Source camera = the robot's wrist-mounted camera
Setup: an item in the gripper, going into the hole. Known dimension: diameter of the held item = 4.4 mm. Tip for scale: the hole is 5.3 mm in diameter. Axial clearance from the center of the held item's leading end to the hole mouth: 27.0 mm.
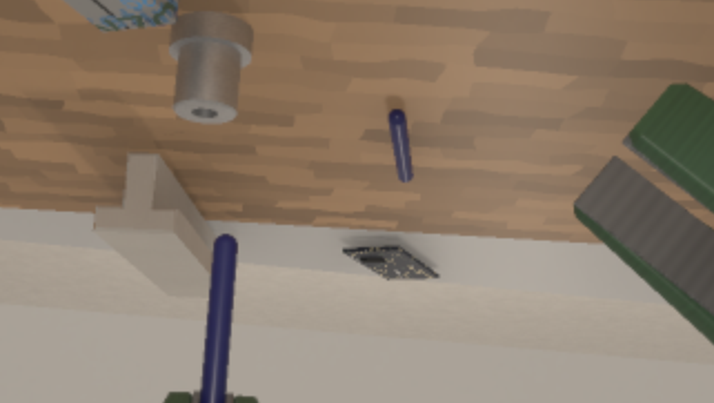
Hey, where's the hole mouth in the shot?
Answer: (204, 113)
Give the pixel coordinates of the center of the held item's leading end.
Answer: (226, 234)
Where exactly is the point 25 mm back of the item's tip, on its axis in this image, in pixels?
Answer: (214, 375)
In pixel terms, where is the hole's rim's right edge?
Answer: (218, 114)
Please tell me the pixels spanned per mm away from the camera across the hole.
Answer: 1.8
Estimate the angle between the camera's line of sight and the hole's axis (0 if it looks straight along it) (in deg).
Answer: 70°
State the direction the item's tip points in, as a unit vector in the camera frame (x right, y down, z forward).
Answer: [0.05, -0.95, 0.31]
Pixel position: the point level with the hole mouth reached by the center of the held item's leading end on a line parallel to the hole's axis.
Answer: (238, 94)
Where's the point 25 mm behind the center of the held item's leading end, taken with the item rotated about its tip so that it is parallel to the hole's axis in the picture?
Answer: (214, 375)
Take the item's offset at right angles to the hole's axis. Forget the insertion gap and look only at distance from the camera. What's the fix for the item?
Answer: Move it away from the camera.
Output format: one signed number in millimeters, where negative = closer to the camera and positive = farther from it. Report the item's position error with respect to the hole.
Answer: -11.6
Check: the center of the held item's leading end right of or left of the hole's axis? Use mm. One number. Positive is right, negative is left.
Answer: 6.2
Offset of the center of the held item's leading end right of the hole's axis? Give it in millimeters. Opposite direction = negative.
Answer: 6.2
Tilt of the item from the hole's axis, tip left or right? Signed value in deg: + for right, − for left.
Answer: 0
